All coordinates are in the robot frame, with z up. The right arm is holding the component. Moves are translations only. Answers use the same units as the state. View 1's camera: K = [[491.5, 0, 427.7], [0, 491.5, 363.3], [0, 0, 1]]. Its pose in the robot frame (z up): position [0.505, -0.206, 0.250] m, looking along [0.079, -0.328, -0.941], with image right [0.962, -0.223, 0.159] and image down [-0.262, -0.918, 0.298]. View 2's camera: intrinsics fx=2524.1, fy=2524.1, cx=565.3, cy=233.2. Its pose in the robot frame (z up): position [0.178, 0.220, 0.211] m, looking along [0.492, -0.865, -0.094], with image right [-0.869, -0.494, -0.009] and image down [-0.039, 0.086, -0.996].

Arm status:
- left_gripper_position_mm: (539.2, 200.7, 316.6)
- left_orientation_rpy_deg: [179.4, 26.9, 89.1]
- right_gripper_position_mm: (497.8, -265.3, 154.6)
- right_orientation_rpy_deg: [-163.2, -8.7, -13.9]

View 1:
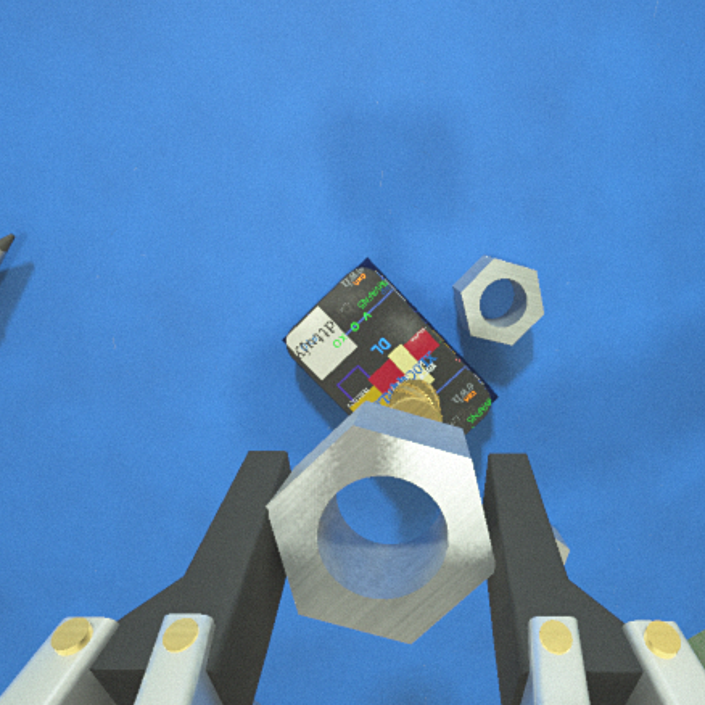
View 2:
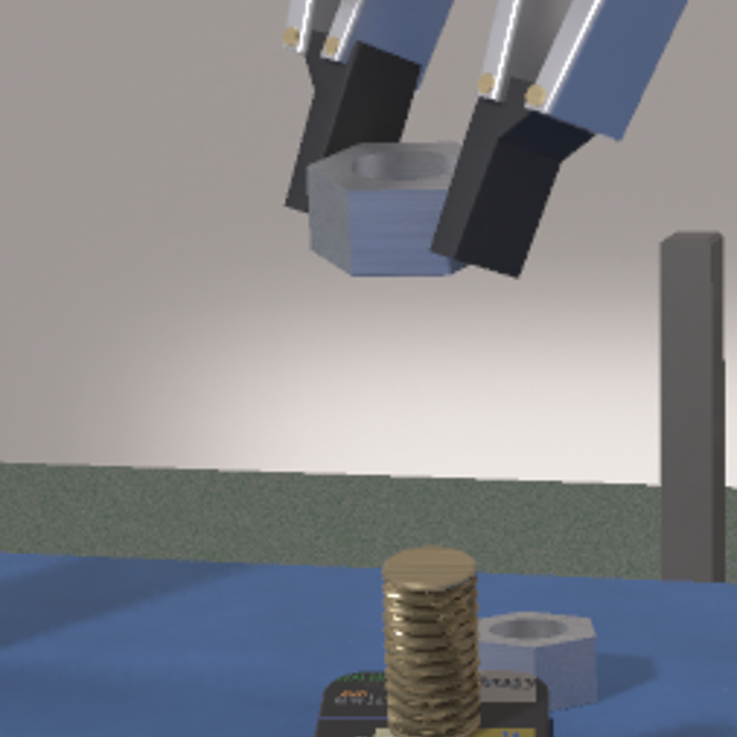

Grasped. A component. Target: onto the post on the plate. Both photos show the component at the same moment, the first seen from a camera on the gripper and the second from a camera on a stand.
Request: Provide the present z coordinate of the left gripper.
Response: 316.6 mm
